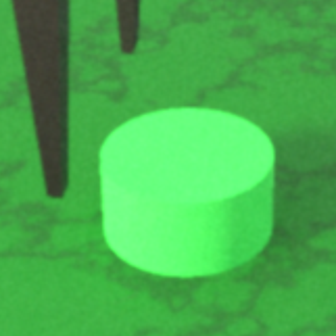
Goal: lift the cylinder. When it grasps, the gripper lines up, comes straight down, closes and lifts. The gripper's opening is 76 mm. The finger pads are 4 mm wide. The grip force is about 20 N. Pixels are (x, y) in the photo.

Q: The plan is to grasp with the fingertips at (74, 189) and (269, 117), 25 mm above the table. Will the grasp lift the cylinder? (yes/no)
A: yes
